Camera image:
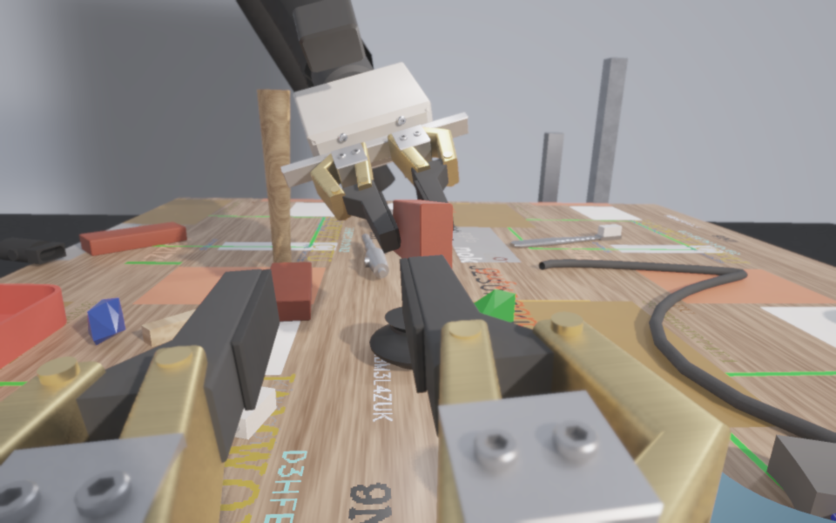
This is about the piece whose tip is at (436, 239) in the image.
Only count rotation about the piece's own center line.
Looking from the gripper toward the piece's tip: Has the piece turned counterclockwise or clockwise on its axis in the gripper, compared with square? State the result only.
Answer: Counterclockwise
